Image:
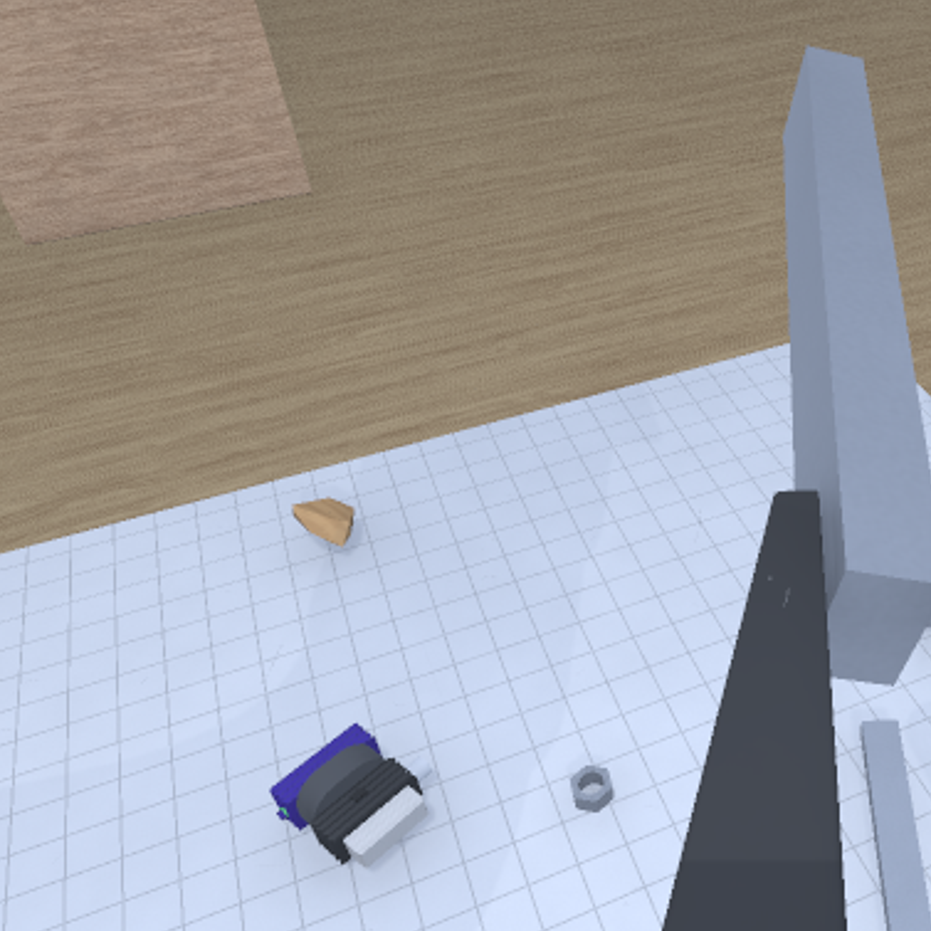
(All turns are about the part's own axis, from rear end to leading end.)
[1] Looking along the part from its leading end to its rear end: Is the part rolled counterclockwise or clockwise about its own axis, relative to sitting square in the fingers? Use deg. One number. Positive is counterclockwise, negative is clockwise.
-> 13
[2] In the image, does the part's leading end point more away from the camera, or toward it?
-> away
